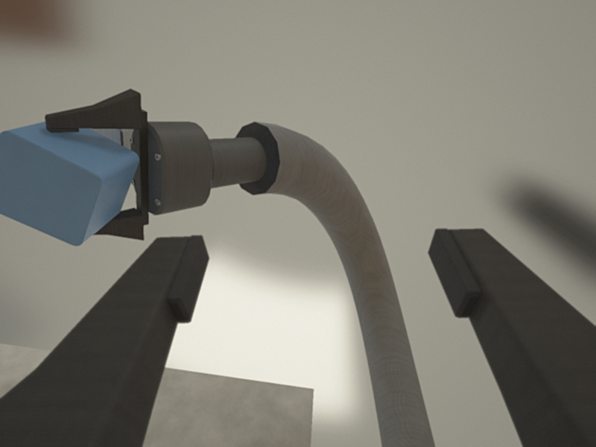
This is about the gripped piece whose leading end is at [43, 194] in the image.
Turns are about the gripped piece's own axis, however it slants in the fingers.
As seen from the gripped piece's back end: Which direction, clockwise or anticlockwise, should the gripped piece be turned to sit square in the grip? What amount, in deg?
clockwise, 19.5°
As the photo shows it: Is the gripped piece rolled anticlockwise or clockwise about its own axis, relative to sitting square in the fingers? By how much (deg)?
clockwise, 19.5°
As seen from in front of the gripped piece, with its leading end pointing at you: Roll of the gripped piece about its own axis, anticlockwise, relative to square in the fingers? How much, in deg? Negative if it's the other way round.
-19.5
